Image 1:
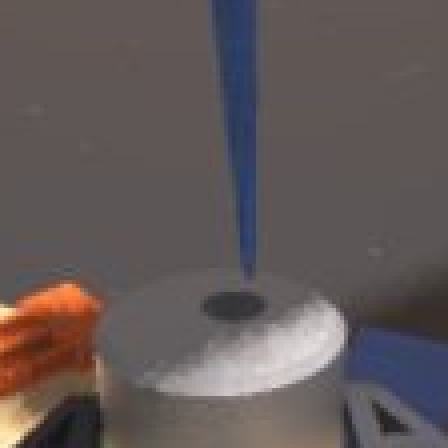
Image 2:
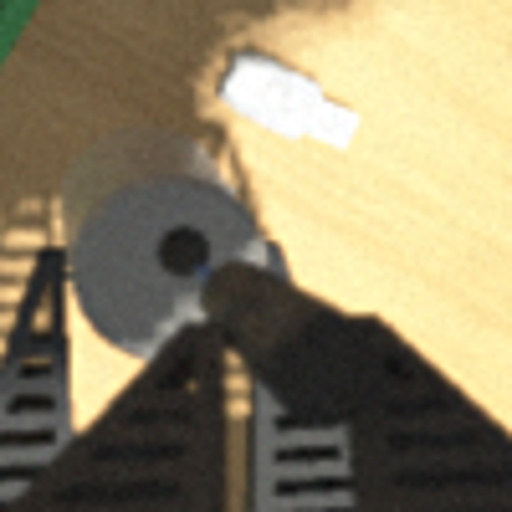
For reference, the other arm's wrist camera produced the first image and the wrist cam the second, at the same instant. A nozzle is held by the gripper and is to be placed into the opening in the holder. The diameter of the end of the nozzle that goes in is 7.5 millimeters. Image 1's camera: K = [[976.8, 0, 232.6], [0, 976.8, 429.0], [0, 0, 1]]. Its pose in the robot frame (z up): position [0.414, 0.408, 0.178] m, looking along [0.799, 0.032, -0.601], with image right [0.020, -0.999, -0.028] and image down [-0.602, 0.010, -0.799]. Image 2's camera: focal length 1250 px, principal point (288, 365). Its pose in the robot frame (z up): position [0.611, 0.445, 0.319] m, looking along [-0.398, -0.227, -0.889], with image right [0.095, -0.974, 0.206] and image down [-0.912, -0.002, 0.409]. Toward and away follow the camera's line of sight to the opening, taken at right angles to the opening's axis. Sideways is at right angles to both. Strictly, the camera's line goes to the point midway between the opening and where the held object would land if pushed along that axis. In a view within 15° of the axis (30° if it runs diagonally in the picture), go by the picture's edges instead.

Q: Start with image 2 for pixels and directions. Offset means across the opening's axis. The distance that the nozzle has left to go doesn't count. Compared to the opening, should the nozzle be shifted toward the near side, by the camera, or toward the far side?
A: Toward the near side, 2.5 mm.
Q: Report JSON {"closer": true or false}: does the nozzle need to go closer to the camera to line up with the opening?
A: {"closer": true}
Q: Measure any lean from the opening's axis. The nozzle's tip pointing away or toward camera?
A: away
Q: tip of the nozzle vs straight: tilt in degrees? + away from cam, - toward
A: +11°
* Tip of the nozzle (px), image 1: (249, 276)
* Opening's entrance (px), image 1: (233, 305)
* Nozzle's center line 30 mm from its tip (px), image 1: (237, 47)
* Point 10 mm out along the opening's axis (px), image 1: (231, 241)
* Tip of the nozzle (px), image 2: (200, 269)
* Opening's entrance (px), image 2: (183, 252)
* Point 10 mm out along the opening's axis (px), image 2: (191, 268)
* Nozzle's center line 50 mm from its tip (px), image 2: (243, 303)
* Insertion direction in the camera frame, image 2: [-0.21, -0.36, 0.91]
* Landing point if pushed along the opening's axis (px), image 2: (196, 260)
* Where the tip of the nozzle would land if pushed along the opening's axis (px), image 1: (250, 310)
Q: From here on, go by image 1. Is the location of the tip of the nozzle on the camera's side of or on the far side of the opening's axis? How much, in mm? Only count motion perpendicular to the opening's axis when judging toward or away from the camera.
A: Camera's side, 1.6 mm
